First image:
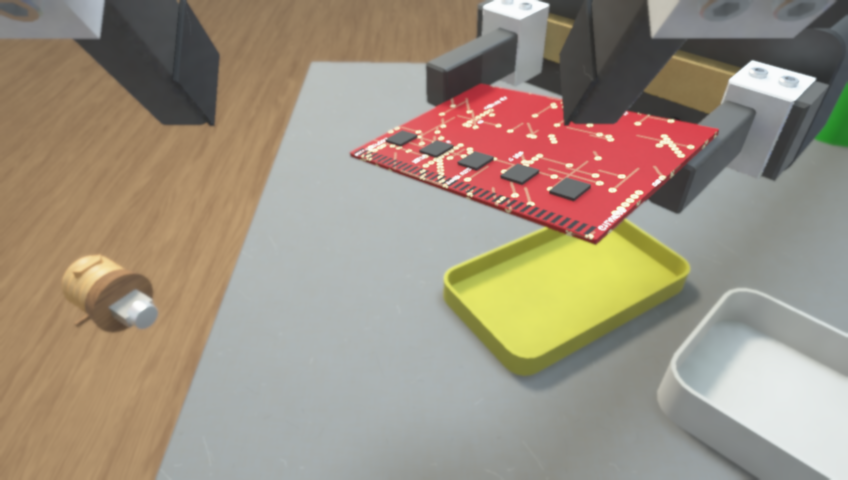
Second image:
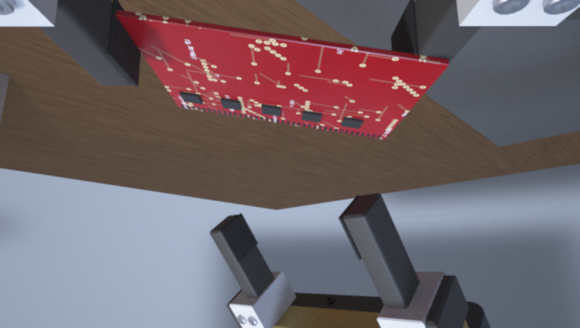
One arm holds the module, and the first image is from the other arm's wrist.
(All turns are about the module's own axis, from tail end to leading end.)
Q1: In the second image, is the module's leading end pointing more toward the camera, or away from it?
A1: away
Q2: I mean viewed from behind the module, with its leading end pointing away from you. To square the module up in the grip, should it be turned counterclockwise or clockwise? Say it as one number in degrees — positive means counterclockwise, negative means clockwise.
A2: 10
